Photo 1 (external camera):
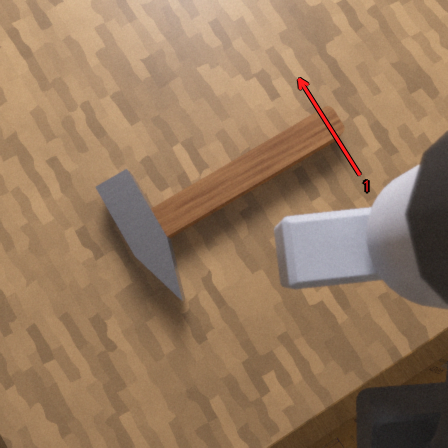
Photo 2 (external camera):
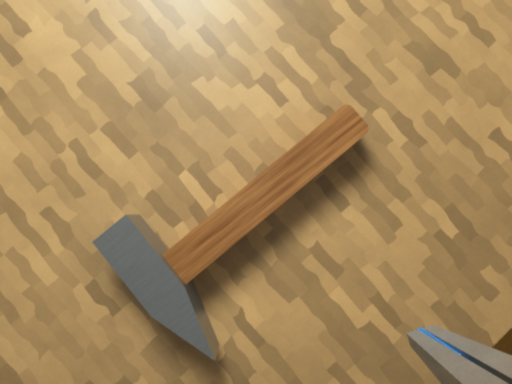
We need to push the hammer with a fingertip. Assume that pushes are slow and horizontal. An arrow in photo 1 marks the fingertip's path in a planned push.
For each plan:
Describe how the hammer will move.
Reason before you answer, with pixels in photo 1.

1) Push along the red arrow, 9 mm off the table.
Center of mass: (152, 223)
Path: (359, 174) to (299, 79)
Looking along the push, its line passes 169 mm right of the center of mass.
Pushing on the right turns it counterclockwise.
Answer: It slides, and turns counterclockwise by about 20° (seen from above).
